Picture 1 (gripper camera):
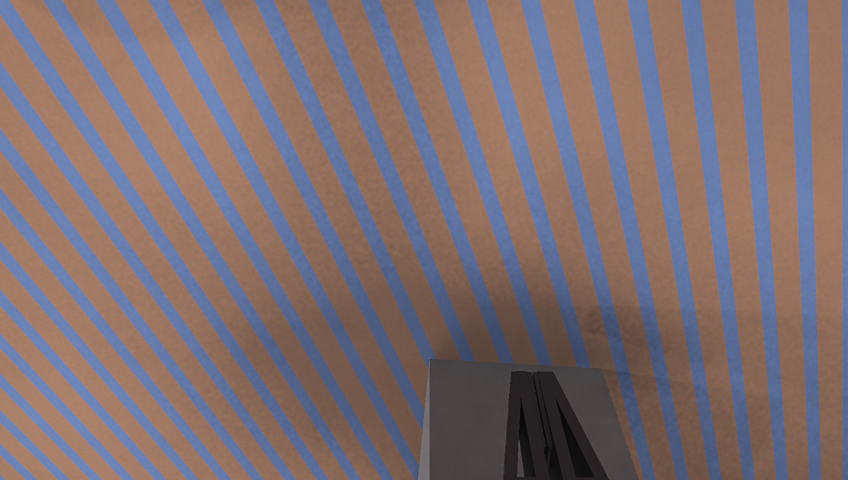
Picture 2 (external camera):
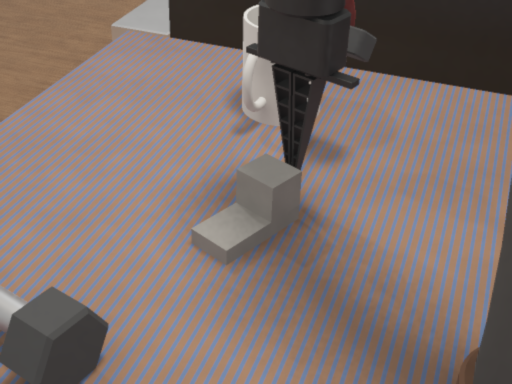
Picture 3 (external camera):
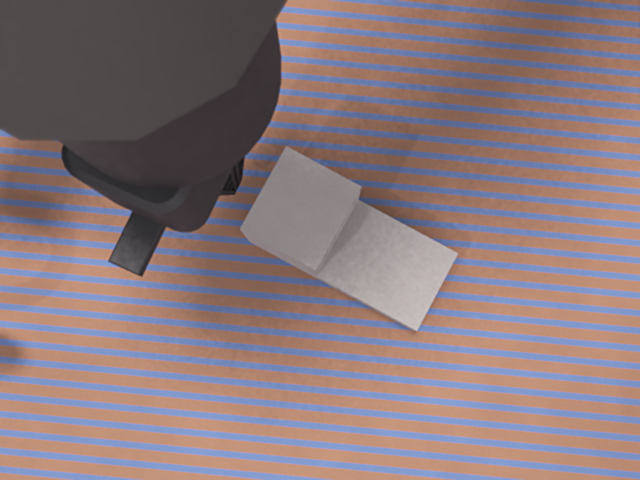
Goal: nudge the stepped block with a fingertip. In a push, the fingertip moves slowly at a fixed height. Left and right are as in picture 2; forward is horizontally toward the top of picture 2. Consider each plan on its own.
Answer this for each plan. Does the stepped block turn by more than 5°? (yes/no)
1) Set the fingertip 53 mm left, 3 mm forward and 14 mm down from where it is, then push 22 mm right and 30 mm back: yes
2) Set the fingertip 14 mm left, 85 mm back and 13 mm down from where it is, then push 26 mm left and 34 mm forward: yes
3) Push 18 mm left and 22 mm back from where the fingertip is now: no
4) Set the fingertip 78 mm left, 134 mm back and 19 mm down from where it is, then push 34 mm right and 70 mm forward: no
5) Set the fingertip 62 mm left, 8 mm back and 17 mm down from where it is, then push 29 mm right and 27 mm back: no
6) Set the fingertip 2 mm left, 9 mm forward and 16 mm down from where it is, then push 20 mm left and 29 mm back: no
